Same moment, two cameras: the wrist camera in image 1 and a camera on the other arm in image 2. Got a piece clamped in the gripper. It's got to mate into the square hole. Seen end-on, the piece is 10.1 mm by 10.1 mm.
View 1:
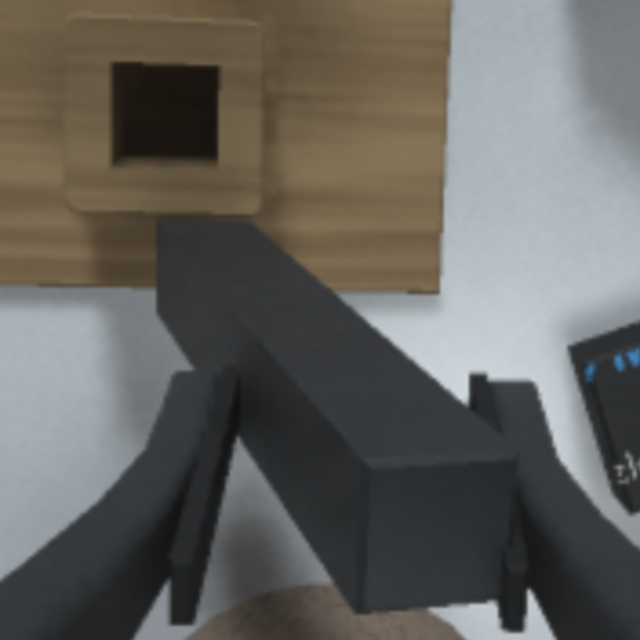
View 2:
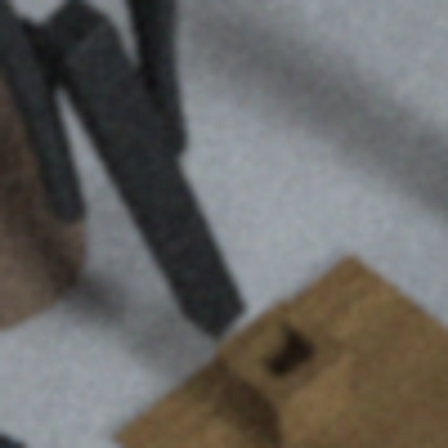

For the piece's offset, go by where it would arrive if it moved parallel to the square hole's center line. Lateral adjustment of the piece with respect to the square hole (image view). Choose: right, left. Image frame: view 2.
Right

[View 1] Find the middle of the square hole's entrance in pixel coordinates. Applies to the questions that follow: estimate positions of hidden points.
(164, 117)

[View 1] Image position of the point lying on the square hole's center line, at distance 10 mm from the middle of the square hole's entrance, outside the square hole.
(160, 123)

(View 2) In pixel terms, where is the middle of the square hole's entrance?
(282, 349)

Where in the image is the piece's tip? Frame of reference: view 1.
(201, 265)

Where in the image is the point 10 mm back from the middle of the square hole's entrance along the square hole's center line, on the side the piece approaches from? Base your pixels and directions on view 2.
(279, 319)

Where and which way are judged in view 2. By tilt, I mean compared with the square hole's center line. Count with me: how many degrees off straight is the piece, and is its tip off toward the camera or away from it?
5 degrees, away from the camera.

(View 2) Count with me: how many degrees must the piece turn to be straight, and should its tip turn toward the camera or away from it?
5 degrees, toward the camera.

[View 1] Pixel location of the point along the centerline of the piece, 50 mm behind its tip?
(312, 390)

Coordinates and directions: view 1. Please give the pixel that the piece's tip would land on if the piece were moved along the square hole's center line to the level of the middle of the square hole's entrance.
(202, 263)

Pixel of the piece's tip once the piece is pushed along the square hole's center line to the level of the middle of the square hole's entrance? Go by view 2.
(218, 318)

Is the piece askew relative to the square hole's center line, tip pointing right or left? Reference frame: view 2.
right

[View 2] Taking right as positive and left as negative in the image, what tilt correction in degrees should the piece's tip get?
-11°

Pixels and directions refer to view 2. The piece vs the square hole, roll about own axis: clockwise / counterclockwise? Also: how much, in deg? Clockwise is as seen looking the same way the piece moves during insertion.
0°

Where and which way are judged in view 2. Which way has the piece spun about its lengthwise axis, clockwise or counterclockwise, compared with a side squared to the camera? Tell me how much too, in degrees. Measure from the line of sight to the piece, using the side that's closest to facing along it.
Can't tell exactly from this view: somewhere between 15° counterclockwise and 43° counterclockwise. A closer look or another angle would help.

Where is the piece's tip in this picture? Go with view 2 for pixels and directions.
(217, 314)

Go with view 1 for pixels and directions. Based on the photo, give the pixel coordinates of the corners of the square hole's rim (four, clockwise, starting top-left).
(110, 61), (219, 65), (218, 172), (110, 169)

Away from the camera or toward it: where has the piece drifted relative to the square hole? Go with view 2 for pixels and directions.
Away from it

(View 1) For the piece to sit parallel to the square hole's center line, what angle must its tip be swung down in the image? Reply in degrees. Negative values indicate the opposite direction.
3

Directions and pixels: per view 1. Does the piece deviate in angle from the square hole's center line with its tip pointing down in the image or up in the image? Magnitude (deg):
up, 3°
